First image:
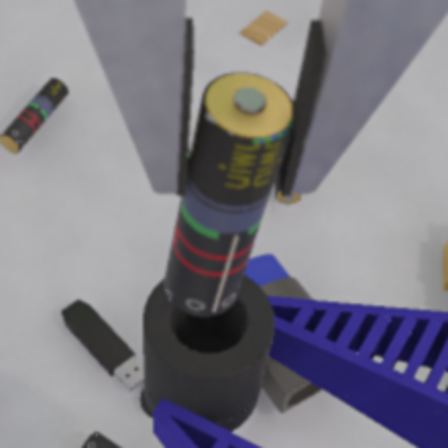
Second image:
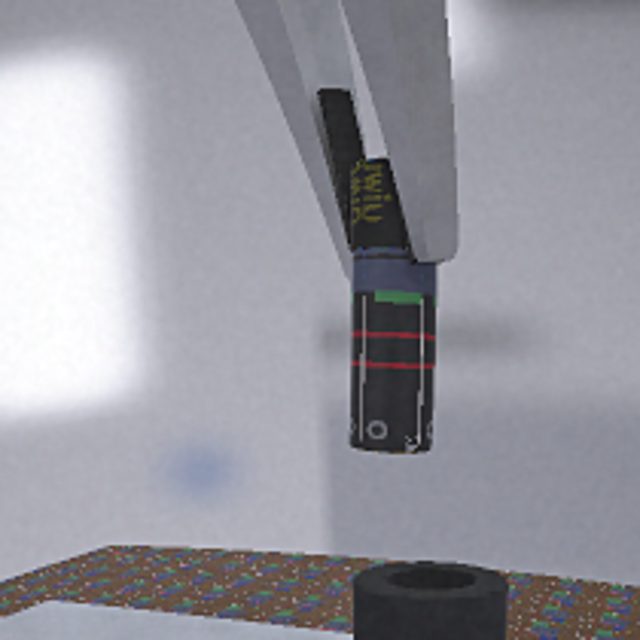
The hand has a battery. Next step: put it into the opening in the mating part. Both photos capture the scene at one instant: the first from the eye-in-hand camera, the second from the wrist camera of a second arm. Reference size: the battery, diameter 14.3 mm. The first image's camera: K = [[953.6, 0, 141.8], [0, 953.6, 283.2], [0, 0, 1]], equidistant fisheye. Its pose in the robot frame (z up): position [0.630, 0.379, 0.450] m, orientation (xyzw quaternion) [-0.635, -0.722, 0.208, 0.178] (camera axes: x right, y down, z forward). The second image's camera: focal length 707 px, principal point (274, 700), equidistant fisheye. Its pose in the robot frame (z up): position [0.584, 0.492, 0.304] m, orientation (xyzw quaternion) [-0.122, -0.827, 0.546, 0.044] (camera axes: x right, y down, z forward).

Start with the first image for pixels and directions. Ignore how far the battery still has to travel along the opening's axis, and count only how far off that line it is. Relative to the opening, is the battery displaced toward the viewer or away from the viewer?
Toward the viewer
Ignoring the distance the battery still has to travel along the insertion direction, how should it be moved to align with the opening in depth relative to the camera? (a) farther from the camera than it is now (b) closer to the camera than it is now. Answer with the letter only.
a
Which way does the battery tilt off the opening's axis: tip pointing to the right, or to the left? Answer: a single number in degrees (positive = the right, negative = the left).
-6
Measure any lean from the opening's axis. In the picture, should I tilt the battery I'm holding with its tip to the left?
No
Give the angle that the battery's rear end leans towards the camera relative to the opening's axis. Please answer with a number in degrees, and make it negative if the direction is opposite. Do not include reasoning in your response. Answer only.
-1
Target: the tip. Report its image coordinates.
(200, 285)
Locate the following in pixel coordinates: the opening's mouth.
(208, 318)
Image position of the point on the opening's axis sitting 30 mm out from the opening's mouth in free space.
(216, 239)
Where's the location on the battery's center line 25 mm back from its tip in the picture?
(222, 205)
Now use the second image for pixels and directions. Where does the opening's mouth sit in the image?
(430, 577)
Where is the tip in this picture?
(390, 448)
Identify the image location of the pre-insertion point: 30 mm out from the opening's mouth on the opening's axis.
(428, 411)
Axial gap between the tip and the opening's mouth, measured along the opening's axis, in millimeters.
23.5 mm
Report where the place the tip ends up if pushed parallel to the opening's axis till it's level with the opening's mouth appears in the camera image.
(393, 578)
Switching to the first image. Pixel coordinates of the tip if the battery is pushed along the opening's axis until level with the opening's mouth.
(196, 343)
